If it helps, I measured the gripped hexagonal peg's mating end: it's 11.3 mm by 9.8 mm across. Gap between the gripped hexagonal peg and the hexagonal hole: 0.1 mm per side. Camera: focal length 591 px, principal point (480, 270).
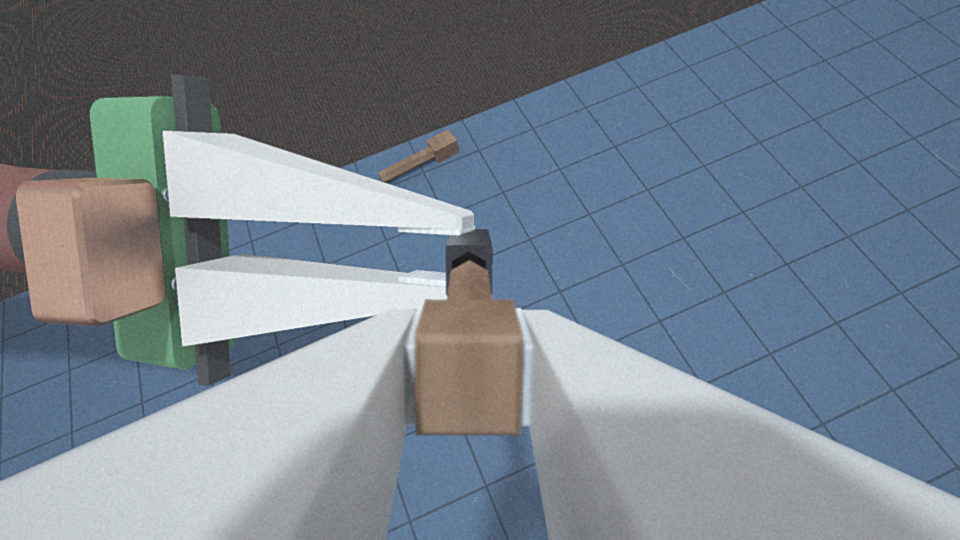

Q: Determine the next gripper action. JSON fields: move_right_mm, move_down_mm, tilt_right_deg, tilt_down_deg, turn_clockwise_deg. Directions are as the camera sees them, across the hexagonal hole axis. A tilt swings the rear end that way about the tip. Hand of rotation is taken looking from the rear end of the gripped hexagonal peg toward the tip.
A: {"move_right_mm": -0.1, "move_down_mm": 0.0, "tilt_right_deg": 0, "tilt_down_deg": 0, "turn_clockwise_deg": 0}
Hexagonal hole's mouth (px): (469, 271)
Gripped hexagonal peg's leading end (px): (469, 281)
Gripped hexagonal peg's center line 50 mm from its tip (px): (469, 338)
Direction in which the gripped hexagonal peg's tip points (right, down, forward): [-0.02, -0.19, 0.98]
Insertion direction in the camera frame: [-0.02, -0.19, 0.98]
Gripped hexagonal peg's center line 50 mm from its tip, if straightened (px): (469, 338)
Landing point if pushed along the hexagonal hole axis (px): (469, 271)
